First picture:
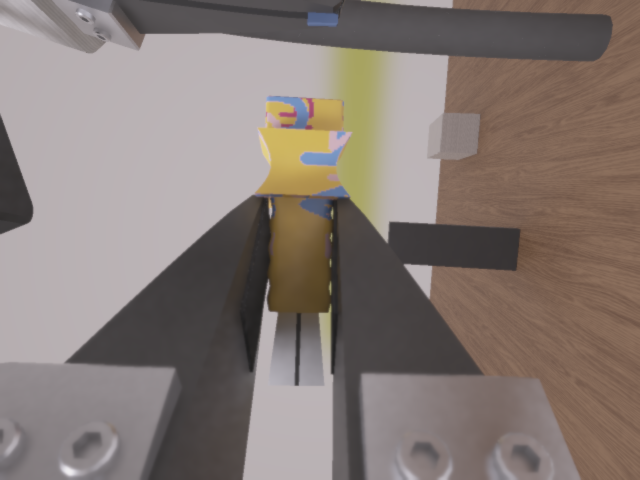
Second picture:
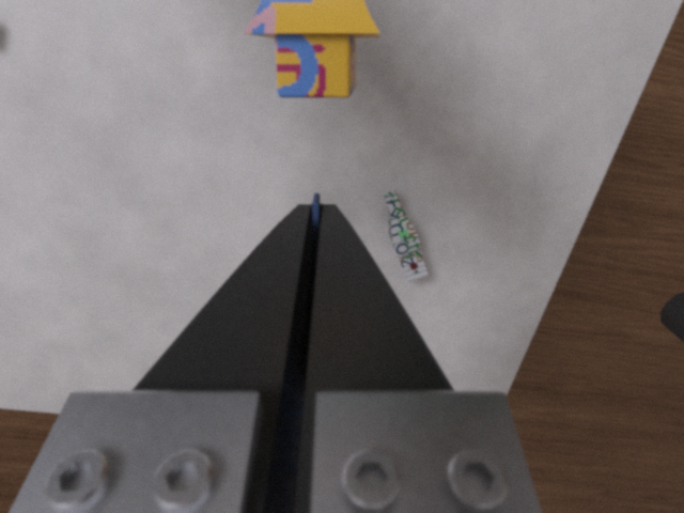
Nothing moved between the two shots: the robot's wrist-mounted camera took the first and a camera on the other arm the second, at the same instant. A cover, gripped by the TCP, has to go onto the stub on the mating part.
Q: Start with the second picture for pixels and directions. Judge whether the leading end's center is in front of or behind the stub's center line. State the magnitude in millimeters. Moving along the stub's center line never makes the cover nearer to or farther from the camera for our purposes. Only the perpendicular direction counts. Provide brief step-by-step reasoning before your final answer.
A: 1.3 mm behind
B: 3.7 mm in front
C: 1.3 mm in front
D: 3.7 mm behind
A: The second picture: leading end at [320, 93], stub at [316, 197]
The first picture: leading end at [304, 107], stub at [322, 25]
Let g be the gap along the axis, d the offset away from the second picture's camera, and s the offset to the right in the second picture
s ≈ 1.1 mm
In the second picture it looks 17.0 mm out along the axis: 0.96 g + 0.28 d = 17.0
In the first picture it looks -3.6 mm across the axis (right is positive): 1.0 d + 0.06 s = -3.6
Solving: g = 18.8 mm, d = -3.7 mm
Final answer: B
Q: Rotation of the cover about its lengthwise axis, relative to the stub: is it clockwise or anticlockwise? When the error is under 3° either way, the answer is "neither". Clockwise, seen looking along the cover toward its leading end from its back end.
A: Clockwise
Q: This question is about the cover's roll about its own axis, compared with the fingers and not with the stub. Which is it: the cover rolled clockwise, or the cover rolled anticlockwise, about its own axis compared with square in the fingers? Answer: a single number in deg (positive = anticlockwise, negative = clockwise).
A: -4
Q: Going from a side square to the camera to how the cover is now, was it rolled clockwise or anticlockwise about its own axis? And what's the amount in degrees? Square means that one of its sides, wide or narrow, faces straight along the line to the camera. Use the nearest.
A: Clockwise, 7°
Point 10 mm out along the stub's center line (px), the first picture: [321, 67]
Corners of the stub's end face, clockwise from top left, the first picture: [307, 23], [337, 24], [337, 27], [307, 26]
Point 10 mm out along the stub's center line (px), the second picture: [314, 143]
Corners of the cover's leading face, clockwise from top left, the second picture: [276, 97], [295, 90], [355, 90], [350, 98]
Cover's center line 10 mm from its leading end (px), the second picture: [318, 25]
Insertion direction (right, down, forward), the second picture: [0.00, 0.91, 0.40]
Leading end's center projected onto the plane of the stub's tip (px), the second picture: [322, 202]
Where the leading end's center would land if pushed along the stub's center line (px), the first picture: [307, 28]
